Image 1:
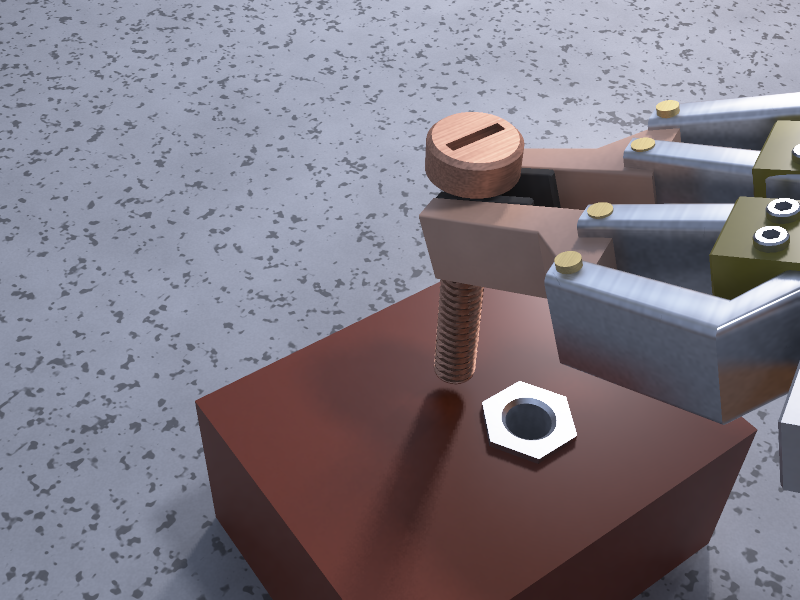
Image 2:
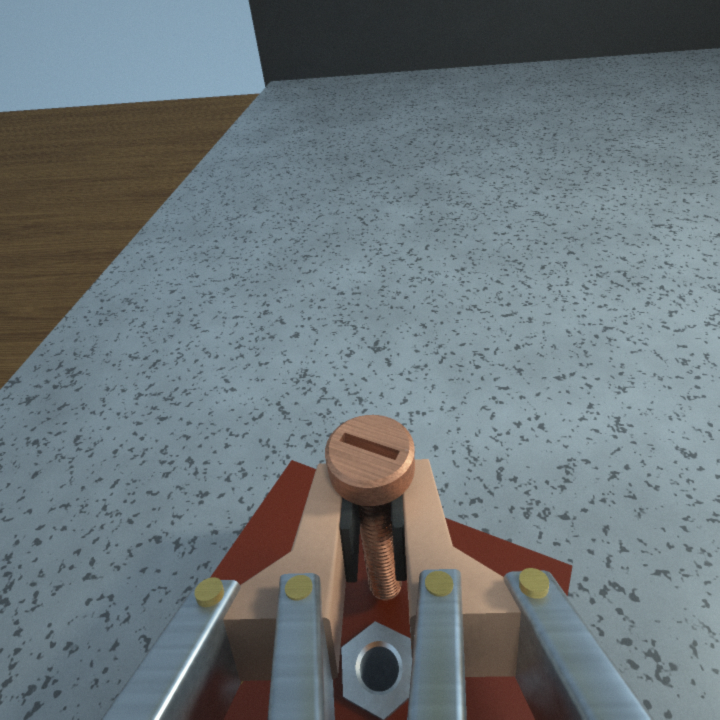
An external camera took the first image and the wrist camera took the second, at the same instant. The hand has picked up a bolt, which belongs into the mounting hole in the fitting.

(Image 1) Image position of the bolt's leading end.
(454, 370)

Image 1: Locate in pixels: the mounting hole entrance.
(529, 418)

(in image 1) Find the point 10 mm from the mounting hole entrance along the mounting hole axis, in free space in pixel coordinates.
(534, 390)

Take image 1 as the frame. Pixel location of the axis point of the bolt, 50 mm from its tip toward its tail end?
(469, 206)

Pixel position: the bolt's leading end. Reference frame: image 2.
(385, 584)

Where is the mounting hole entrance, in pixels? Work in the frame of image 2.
(379, 667)

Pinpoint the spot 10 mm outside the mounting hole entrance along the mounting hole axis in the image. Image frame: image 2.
(376, 654)

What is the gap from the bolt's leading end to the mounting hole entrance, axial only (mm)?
2.9 mm

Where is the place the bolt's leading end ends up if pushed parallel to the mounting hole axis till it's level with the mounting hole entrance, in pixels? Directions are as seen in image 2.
(385, 588)

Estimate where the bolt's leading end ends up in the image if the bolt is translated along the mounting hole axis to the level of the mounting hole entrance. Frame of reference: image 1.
(453, 378)

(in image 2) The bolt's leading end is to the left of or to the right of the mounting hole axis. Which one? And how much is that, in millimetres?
right, 5.2 mm

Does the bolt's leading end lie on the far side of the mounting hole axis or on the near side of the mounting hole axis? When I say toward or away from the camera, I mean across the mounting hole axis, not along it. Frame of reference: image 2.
far side

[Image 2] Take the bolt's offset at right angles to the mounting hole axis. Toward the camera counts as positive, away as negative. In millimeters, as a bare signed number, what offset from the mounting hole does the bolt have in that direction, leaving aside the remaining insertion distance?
-20.3

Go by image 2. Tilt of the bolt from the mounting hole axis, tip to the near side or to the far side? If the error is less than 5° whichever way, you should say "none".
none

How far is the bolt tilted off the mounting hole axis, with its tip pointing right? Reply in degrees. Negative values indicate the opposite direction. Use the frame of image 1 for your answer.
0.0
